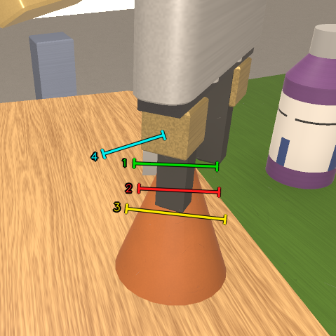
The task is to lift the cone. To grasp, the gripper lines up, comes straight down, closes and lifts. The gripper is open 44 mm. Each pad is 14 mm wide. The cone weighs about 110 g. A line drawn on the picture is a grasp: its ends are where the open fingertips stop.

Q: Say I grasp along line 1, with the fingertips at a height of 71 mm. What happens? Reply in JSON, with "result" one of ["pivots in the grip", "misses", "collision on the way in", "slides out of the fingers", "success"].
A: {"result": "success"}
